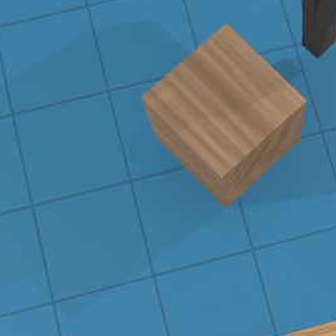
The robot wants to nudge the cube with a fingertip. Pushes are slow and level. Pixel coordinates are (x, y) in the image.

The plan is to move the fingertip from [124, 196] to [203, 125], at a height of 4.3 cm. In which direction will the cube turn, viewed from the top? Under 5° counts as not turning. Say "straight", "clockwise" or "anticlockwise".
straight
